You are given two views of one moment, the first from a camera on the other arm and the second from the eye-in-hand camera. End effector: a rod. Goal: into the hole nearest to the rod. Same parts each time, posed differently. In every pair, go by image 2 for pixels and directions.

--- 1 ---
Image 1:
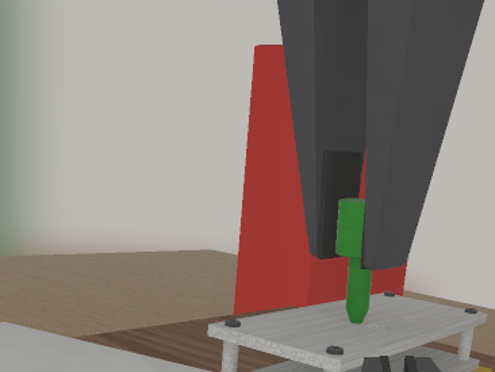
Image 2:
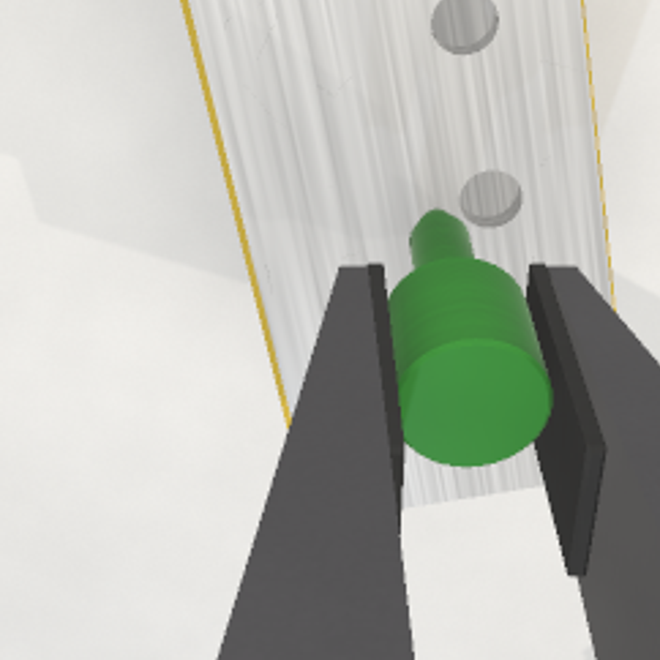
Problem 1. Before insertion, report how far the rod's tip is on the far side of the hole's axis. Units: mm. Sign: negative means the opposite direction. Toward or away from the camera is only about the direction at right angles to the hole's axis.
+1

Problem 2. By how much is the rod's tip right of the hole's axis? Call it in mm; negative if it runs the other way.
-8

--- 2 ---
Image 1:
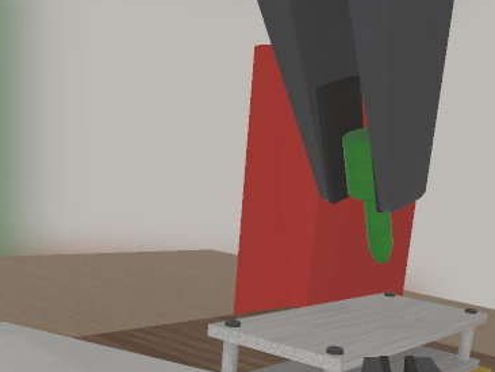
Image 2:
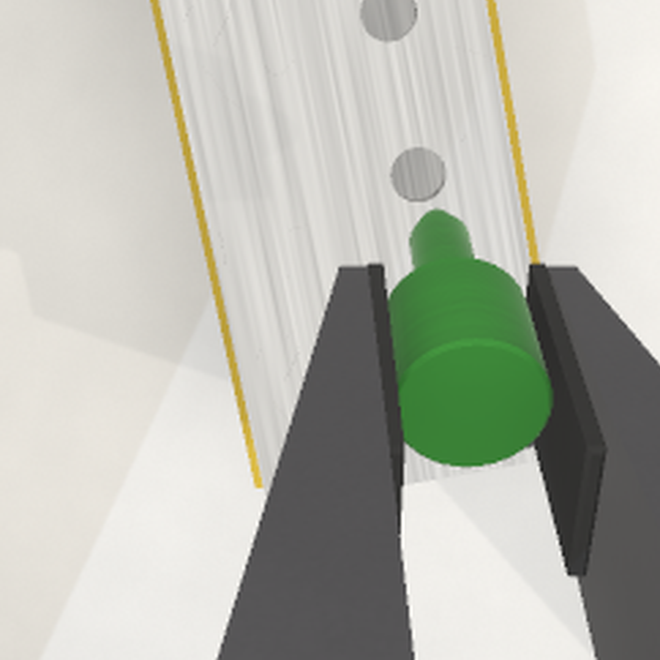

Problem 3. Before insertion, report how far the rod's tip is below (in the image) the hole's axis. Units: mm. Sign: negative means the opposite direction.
+4

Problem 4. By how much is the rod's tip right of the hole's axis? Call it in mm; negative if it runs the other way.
+1

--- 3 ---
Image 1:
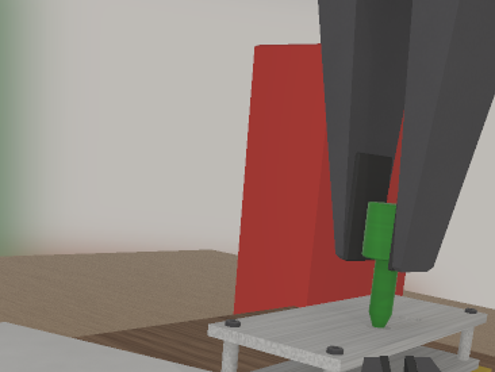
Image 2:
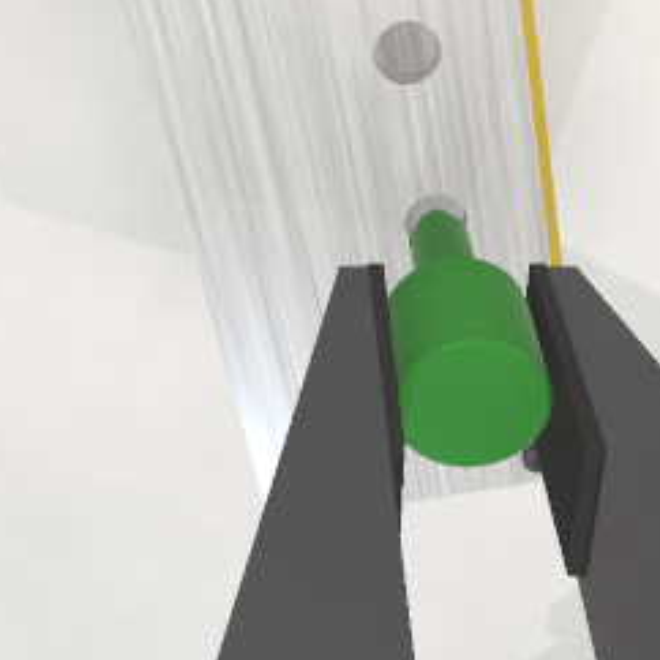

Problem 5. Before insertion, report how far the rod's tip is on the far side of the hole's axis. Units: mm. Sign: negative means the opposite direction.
0

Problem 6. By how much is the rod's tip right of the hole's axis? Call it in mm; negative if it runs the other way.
0

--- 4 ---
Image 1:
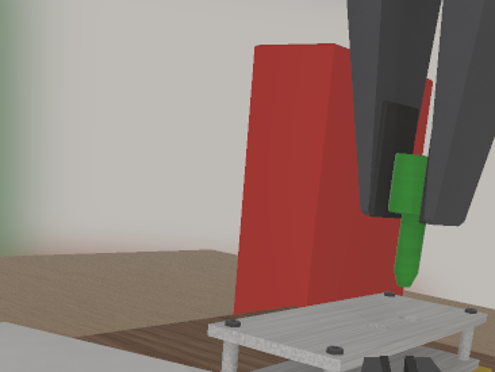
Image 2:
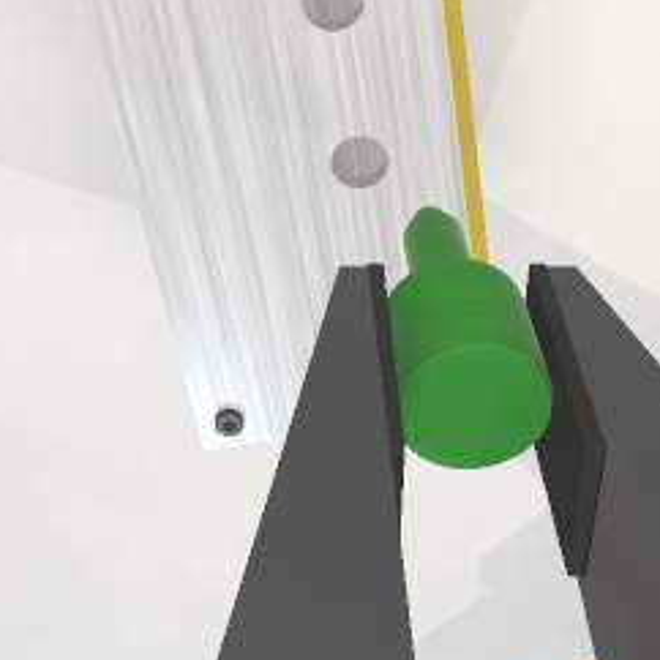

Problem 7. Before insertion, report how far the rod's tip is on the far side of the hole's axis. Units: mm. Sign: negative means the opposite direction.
+2

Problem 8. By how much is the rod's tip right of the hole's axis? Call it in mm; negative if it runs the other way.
+9
